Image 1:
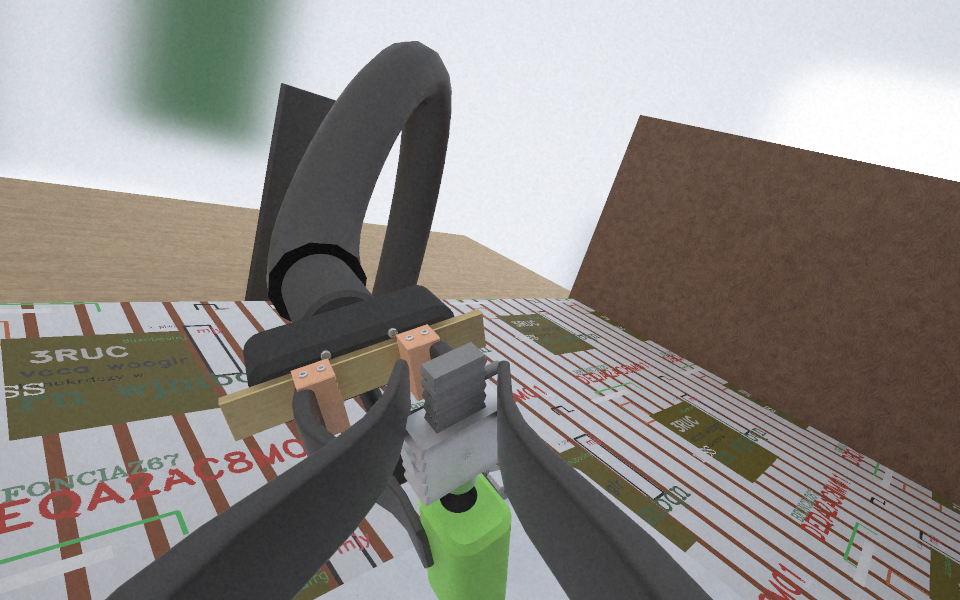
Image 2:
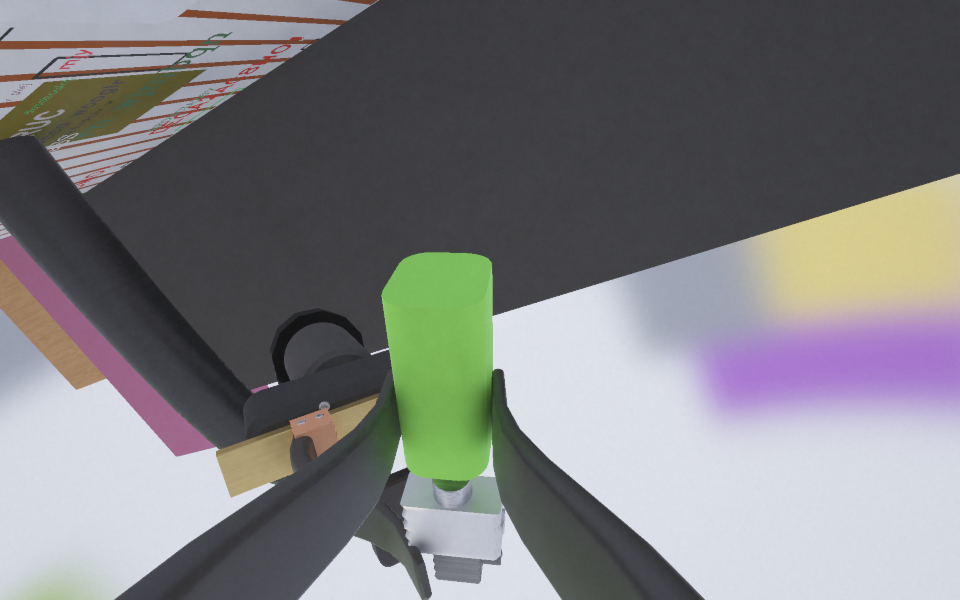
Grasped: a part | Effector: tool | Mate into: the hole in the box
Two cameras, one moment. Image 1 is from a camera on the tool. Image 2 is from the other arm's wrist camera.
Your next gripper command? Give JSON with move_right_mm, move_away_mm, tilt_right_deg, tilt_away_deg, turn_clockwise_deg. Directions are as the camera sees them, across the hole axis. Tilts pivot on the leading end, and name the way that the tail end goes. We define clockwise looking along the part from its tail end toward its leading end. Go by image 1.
{"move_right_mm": 0.0, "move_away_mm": 0.0, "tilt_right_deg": 0, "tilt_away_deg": 0, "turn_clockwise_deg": 0}
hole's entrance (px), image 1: (458, 495)
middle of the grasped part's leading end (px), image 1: (457, 477)
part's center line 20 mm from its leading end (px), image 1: (456, 432)
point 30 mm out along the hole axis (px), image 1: (455, 430)
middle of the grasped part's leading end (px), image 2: (451, 475)
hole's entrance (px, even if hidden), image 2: (449, 453)
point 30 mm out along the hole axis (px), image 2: (455, 524)
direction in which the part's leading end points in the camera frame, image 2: [-0.03, -0.86, -0.50]
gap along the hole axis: 8.8 mm
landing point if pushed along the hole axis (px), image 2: (450, 453)
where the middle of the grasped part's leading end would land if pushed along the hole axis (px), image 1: (458, 495)
